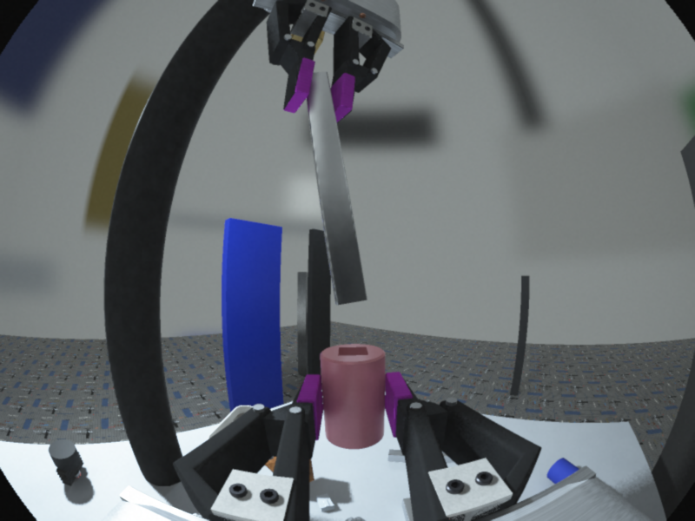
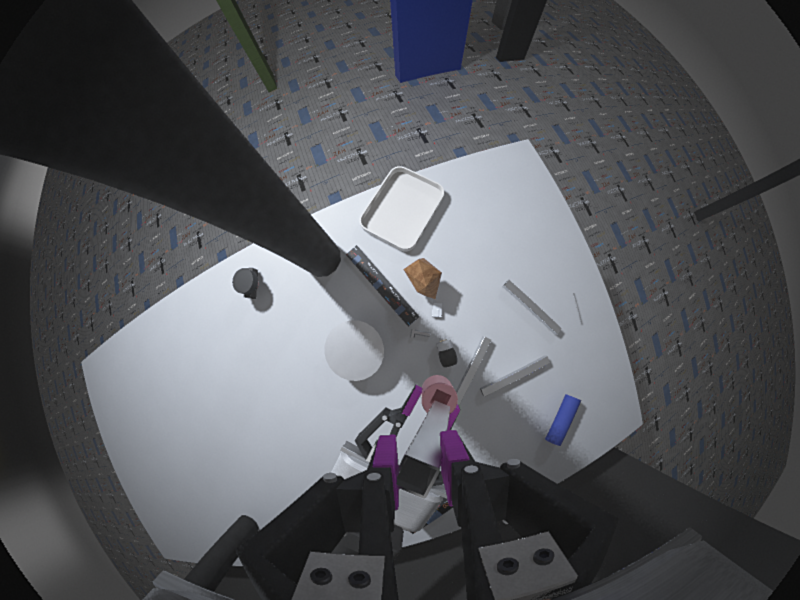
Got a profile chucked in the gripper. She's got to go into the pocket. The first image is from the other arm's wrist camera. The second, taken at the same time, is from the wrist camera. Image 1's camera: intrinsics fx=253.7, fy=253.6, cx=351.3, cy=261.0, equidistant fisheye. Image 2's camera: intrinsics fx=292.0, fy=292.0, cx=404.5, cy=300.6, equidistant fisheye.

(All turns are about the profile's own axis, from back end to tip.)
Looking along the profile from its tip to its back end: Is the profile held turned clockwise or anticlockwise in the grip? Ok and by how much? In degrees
Anticlockwise, 26°
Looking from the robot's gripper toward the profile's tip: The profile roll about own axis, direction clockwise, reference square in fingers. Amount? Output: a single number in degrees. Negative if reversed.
26
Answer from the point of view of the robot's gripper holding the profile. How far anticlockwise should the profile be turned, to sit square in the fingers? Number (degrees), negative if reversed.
26
